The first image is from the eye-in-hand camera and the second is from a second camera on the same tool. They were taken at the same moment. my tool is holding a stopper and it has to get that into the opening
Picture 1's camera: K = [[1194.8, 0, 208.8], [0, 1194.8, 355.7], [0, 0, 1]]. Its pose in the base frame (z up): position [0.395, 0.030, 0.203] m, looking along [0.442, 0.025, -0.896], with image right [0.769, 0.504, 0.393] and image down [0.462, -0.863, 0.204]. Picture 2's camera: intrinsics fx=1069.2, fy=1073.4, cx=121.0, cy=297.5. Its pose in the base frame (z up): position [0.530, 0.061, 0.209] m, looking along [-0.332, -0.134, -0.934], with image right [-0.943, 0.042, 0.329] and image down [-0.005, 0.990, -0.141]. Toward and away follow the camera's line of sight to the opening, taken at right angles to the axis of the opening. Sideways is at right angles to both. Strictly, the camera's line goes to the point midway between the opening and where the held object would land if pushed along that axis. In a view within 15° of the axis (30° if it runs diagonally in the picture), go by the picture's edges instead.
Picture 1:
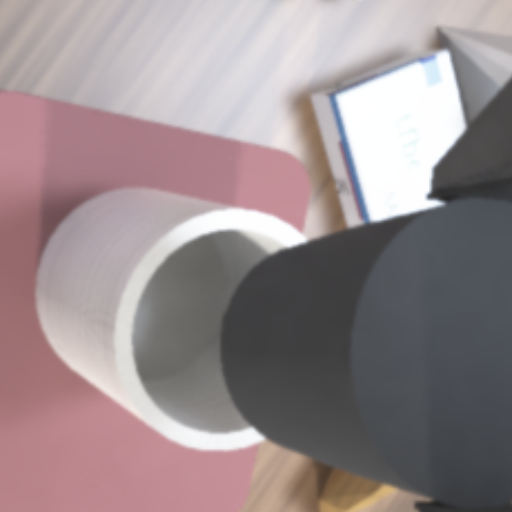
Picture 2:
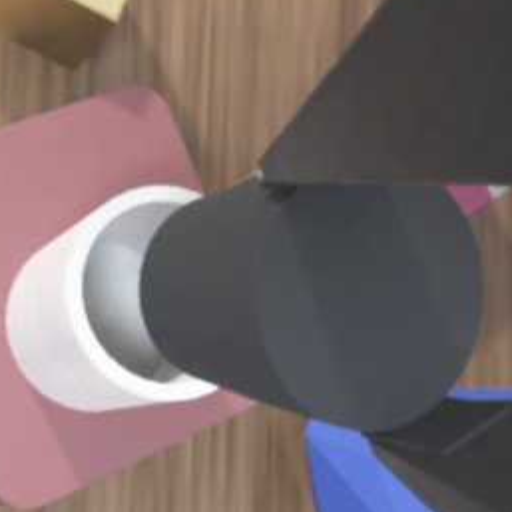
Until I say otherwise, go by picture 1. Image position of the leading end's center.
(315, 347)
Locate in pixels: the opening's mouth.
(230, 332)
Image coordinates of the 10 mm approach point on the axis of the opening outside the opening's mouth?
(262, 347)
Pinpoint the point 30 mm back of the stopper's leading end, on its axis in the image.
(464, 352)
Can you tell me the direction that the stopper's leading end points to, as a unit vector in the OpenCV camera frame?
[-0.41, -0.02, 0.91]
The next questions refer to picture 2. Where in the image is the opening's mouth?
(169, 291)
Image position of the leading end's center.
(223, 288)
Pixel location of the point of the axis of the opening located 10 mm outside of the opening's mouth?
(195, 281)
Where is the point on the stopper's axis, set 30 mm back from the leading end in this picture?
(357, 292)
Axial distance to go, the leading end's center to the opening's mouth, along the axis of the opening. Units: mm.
21 mm
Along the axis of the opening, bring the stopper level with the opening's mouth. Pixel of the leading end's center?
(167, 308)
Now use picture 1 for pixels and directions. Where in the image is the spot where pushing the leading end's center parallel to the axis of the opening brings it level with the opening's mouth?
(243, 317)
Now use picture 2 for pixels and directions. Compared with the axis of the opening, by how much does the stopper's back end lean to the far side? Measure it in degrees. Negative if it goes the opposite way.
1
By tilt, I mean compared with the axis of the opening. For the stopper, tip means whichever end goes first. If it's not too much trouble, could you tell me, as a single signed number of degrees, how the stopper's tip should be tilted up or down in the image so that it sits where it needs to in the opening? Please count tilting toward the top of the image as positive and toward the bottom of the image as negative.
-10°
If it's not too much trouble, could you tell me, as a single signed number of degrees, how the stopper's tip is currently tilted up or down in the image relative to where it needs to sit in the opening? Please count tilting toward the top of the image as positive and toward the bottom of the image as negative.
+10°
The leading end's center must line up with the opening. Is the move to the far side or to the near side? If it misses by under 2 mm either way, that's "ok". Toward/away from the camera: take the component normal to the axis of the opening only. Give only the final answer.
ok
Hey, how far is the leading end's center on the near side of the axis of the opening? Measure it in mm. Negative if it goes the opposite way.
1
